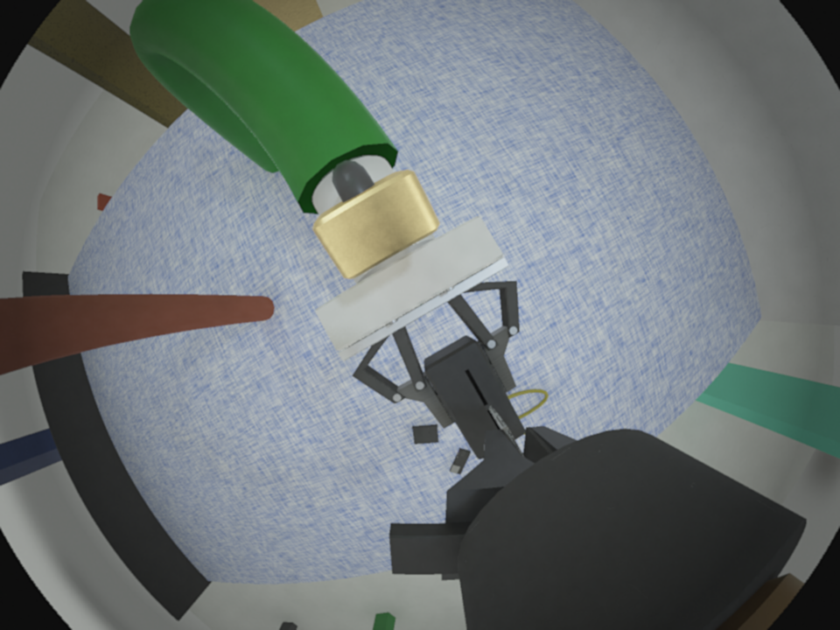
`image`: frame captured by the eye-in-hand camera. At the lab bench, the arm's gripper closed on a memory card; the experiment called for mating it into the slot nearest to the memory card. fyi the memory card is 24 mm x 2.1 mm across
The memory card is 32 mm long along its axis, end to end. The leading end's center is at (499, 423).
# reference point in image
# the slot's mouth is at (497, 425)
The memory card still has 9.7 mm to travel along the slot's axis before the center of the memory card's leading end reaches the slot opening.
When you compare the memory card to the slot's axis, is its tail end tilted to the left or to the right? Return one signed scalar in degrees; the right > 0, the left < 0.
0
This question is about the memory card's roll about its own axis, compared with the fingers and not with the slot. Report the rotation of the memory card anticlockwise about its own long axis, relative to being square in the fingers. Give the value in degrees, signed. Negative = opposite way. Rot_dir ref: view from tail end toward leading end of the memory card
31
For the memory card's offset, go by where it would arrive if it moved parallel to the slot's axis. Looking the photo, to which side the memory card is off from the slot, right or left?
Left
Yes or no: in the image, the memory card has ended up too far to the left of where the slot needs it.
Yes
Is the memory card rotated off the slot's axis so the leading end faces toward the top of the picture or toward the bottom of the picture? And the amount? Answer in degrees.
0°
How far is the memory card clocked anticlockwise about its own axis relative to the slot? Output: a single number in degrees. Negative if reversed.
1
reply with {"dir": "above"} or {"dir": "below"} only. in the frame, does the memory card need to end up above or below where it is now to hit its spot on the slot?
{"dir": "below"}
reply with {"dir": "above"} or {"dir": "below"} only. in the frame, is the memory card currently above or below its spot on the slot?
{"dir": "above"}
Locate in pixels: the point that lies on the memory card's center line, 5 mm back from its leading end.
(502, 426)
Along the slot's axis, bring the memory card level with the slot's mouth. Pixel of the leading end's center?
(495, 417)
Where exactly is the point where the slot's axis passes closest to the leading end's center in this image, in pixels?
(502, 432)
